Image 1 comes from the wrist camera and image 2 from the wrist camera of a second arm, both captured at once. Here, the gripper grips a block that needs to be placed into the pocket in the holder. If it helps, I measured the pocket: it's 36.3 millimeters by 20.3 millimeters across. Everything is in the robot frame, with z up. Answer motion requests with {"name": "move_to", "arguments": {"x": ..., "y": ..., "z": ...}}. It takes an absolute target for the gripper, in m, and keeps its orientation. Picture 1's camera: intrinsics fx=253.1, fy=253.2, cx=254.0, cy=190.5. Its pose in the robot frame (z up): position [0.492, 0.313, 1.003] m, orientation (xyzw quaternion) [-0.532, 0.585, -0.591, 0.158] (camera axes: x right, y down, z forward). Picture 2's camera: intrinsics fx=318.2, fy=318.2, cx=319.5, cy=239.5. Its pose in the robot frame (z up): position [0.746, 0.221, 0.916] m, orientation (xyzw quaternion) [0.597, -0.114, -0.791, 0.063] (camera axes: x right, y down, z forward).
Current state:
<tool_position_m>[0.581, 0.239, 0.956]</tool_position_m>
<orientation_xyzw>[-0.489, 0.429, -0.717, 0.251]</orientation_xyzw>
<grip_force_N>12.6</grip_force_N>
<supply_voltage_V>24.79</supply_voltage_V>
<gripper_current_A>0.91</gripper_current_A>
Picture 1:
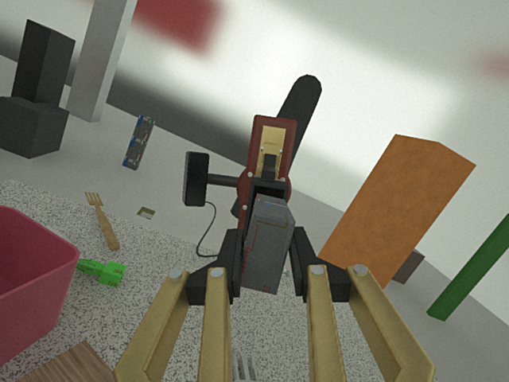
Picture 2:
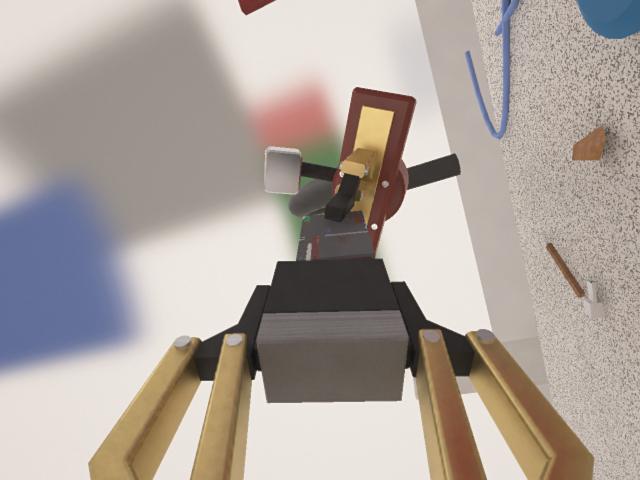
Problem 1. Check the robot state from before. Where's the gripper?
[0.581, 0.239, 0.956]
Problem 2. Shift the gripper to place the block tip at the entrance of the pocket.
{"name": "move_to", "arguments": {"x": 0.589, "y": 0.235, "z": 0.958}}
